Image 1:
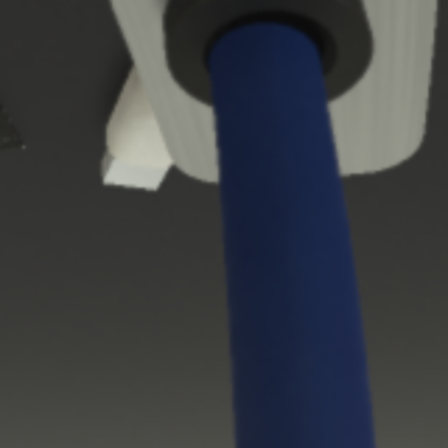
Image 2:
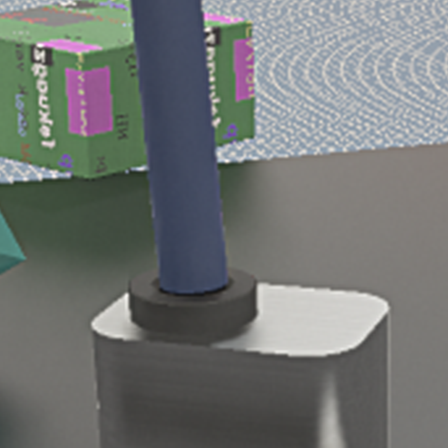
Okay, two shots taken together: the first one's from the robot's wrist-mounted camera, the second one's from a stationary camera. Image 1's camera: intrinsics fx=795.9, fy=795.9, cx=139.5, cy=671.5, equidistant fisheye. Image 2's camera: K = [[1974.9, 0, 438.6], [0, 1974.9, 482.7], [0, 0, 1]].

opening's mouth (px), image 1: (270, 55)
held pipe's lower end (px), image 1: (264, 62)
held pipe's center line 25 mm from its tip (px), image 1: (282, 198)
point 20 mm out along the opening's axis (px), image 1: (288, 165)
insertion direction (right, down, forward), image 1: [-0.03, -1.00, 0.02]
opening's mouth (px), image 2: (192, 283)
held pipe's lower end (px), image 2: (194, 282)
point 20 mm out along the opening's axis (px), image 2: (189, 192)
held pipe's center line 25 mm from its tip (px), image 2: (182, 168)
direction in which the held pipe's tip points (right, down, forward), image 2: [0.04, 0.92, 0.40]
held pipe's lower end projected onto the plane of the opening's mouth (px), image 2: (194, 284)
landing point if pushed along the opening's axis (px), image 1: (263, 59)

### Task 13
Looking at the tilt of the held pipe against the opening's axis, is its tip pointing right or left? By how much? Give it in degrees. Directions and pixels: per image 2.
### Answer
3° right

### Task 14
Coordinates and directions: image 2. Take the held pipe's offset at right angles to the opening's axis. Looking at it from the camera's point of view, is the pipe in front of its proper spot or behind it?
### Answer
front

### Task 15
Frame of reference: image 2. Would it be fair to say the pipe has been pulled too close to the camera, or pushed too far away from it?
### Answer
pulled

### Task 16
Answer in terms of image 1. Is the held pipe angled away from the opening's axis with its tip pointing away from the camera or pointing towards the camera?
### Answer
away

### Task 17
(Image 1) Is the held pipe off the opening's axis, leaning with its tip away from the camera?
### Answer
yes
